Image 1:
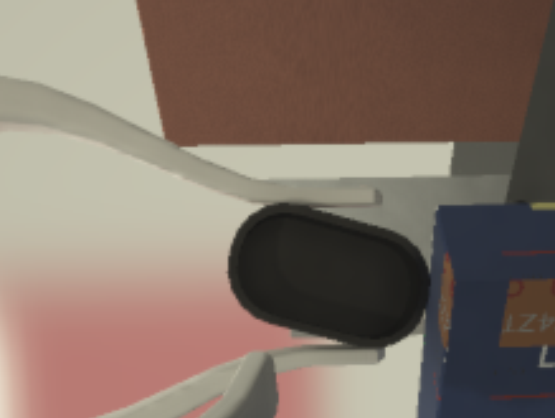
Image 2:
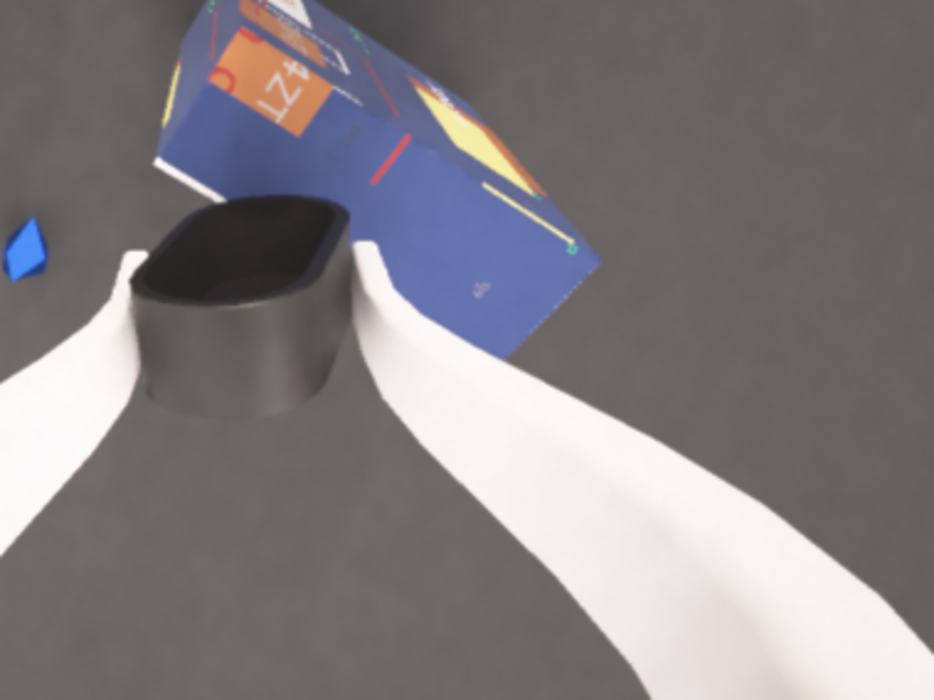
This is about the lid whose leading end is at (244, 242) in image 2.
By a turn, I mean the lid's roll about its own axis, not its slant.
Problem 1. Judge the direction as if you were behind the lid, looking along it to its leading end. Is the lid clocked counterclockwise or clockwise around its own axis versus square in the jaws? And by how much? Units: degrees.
Counterclockwise, 16°

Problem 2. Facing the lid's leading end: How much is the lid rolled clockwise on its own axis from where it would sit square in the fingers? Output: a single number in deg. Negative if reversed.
16

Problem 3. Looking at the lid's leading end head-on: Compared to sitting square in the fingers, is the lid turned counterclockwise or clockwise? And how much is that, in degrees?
Clockwise, 16°

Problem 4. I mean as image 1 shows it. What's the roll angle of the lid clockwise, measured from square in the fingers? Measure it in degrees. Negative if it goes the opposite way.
16
